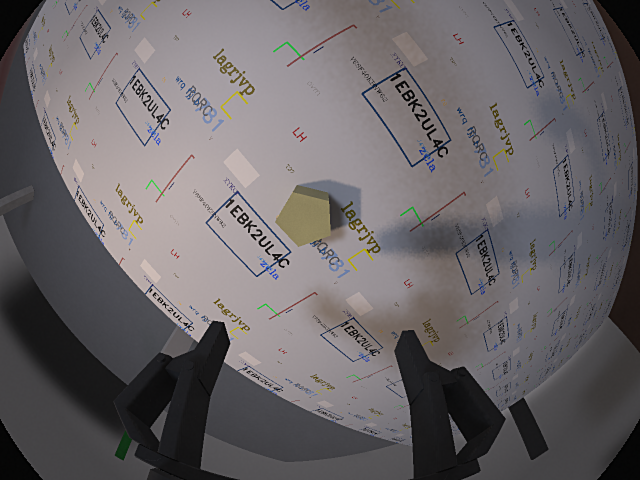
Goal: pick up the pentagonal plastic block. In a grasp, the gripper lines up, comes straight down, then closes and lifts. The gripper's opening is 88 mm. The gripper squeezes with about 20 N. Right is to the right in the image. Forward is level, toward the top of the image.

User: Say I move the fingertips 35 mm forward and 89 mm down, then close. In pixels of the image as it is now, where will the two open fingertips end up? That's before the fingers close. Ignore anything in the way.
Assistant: (259, 213) and (373, 219)

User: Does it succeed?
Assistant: Yes.
